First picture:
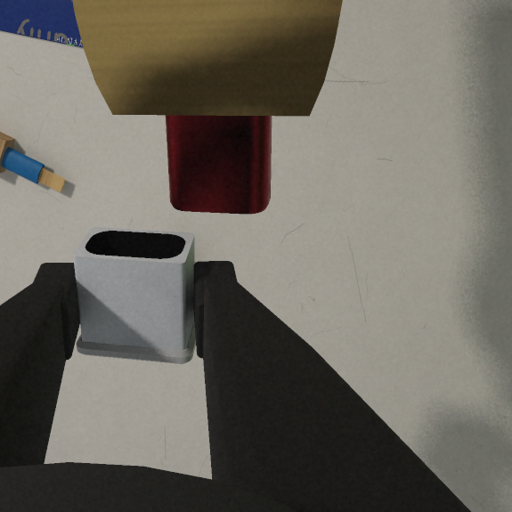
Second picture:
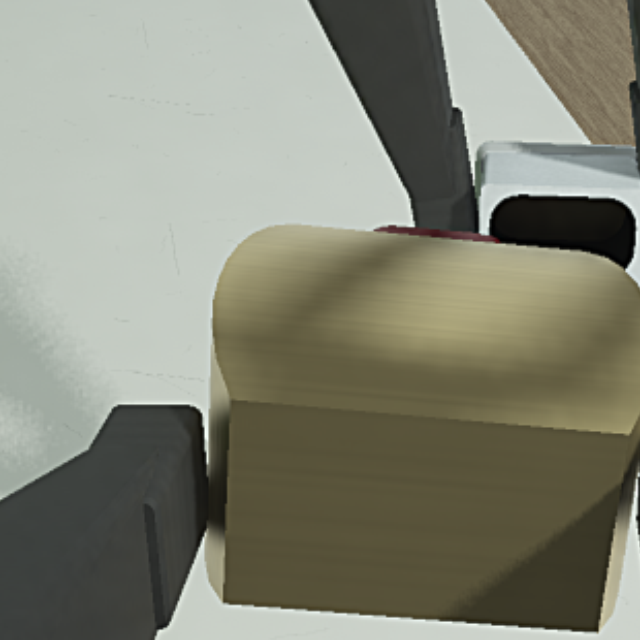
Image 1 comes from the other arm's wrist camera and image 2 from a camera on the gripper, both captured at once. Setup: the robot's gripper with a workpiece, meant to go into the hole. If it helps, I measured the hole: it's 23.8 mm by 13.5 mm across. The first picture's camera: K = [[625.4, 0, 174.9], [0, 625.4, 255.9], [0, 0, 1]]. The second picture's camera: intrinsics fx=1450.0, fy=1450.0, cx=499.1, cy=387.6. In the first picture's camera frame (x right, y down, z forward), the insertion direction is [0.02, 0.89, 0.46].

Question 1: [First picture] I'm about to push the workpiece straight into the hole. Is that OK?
No. Swing the workpiece's tail end 2 degrees to the near side, pivoting on its tip. Roll it 4 degrees counterclockwise, as seen from its tail end. Shift the workpiece 20 mm left and 1 mm to the far side. Then push it straight in.
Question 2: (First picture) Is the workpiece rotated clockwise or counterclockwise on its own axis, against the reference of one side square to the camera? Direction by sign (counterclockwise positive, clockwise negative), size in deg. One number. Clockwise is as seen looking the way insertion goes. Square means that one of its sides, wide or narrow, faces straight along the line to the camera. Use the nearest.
-11
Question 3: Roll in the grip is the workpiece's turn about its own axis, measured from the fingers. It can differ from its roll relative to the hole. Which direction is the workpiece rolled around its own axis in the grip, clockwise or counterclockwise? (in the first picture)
clockwise
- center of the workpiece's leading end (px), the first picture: (220, 203)
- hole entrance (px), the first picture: (135, 244)
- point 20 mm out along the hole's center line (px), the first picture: (131, 165)
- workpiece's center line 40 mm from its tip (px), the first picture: (216, 20)
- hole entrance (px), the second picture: (562, 236)
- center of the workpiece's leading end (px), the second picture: (434, 266)
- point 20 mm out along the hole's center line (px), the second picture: (566, 272)
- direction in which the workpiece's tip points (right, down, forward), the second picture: [-0.03, -0.39, 0.92]
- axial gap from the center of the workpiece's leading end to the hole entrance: 11 mm
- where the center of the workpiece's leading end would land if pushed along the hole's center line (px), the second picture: (437, 247)
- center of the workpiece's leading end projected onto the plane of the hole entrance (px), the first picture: (219, 244)
